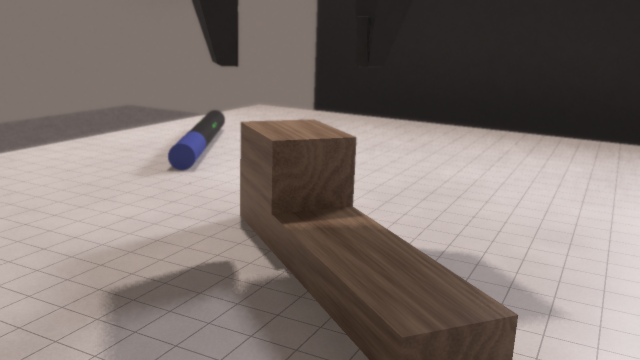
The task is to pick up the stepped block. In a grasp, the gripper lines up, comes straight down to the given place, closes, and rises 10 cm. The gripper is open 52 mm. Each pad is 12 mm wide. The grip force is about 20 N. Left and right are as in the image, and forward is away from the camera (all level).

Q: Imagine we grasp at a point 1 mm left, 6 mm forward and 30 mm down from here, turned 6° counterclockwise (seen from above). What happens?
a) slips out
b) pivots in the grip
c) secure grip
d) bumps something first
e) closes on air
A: c
